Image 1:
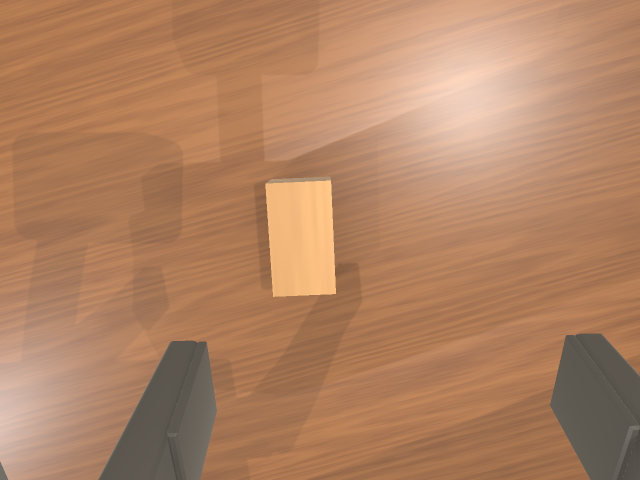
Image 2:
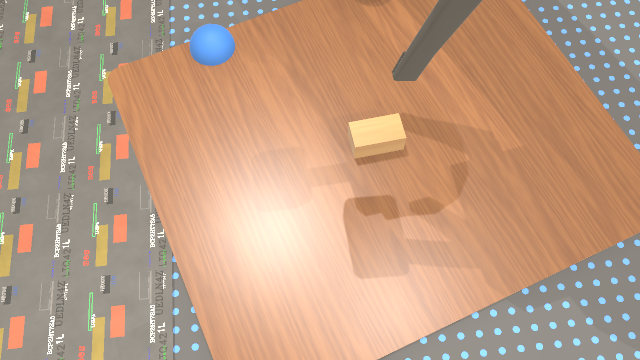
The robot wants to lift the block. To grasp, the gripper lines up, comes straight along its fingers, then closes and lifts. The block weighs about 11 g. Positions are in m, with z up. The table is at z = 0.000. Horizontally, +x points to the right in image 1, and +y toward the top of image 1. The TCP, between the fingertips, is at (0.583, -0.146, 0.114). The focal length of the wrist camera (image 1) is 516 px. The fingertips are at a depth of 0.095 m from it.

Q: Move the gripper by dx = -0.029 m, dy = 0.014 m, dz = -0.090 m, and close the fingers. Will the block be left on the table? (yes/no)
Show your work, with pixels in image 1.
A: Open fingertips: (183, 222) and (363, 219)
Their height above the table: 0.024 m
Way in: clear.
Between the pads: nothing. They close 0.003 m short of it.
Answer: yes

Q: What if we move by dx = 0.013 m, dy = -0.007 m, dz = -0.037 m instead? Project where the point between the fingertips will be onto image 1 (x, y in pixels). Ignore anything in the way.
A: (417, 335)

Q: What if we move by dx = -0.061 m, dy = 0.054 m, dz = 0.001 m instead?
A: (12, 67)

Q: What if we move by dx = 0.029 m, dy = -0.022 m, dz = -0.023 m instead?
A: (495, 416)

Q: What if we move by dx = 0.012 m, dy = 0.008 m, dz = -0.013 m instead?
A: (438, 307)

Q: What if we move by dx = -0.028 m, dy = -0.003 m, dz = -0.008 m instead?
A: (237, 367)

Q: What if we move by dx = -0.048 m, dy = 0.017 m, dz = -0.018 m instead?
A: (149, 260)

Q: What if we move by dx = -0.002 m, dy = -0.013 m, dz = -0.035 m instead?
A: (359, 359)

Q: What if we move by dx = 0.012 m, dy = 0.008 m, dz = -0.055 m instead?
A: (404, 262)
